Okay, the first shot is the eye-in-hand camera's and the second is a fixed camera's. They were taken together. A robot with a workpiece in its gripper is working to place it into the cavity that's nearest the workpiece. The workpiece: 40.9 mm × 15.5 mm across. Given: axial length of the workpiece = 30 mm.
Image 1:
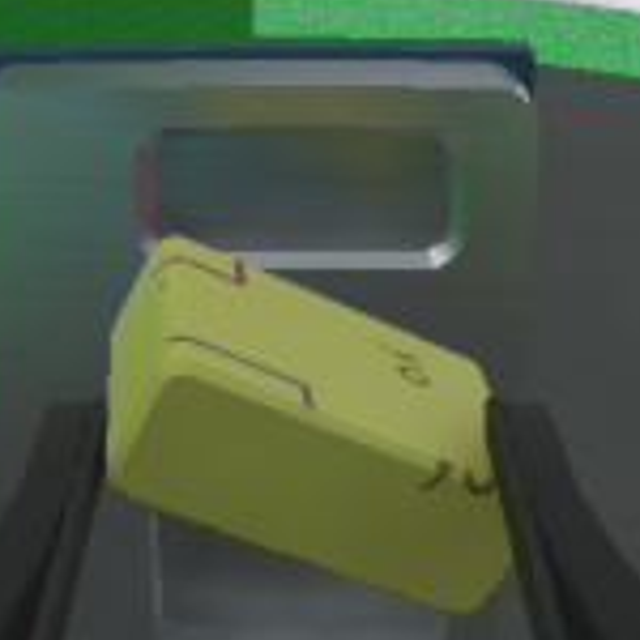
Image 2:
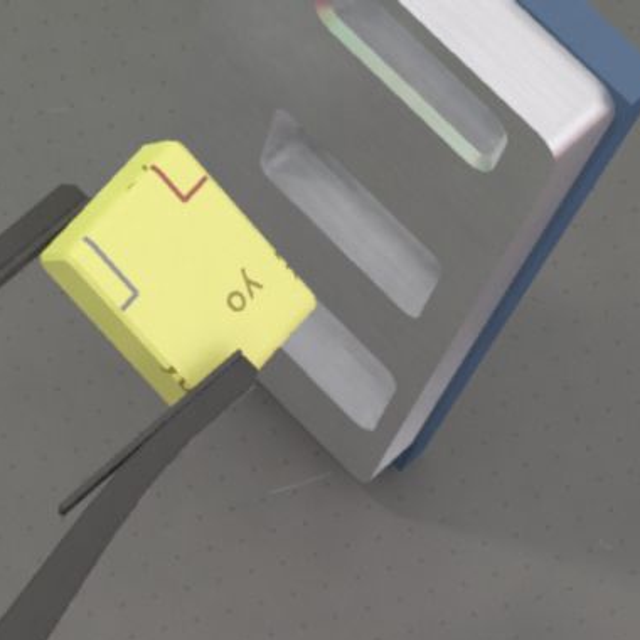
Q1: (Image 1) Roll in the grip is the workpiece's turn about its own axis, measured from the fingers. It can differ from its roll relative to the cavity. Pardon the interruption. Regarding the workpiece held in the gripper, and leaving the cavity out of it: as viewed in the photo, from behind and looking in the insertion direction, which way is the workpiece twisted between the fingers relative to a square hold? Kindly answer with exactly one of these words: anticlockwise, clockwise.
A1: clockwise

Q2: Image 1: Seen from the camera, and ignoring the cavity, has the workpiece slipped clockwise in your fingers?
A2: Yes
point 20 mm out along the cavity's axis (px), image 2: (329, 136)
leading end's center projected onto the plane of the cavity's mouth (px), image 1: (299, 219)
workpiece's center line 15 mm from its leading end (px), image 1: (314, 422)

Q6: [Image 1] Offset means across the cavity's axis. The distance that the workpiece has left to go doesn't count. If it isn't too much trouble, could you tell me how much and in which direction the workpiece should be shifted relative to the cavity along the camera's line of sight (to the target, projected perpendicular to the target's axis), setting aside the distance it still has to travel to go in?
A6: 3.0 mm toward the camera

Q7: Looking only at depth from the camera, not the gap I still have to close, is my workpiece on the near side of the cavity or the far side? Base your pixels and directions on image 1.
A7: It's on the far side.
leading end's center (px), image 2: (232, 223)

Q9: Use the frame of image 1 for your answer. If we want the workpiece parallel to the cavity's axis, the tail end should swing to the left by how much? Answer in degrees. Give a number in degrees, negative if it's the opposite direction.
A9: 6
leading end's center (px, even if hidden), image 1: (299, 354)
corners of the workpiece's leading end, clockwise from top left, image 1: (167, 236), (476, 368), (418, 460), (115, 339)
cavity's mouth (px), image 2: (407, 68)
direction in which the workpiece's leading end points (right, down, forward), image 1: [-0.10, -0.46, 0.88]
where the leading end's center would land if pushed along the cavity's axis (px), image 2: (404, 75)

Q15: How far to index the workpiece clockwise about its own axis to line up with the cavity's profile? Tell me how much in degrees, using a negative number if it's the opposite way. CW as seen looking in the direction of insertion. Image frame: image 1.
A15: -27
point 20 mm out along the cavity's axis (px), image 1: (301, 251)
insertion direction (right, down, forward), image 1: [0.00, -0.43, 0.90]
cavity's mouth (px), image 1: (300, 199)

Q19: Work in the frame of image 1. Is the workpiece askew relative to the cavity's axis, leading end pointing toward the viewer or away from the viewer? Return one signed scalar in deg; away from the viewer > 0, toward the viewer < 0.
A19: -2

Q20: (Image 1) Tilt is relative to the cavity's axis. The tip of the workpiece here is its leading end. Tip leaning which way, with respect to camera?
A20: Toward the camera.

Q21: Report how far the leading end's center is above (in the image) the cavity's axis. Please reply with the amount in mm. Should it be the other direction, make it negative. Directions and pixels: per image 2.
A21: -0.5
